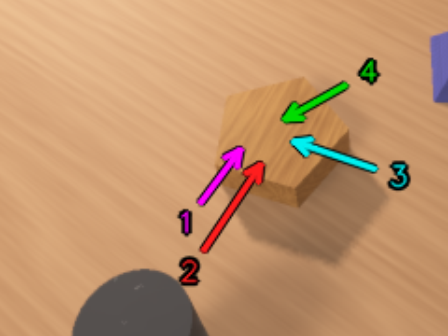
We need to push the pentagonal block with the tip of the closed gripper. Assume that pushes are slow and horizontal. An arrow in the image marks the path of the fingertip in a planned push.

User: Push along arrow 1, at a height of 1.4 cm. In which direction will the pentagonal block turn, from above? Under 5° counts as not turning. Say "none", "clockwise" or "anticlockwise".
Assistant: clockwise

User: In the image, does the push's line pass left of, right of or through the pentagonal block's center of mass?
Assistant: Left of it

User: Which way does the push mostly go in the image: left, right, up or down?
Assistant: up
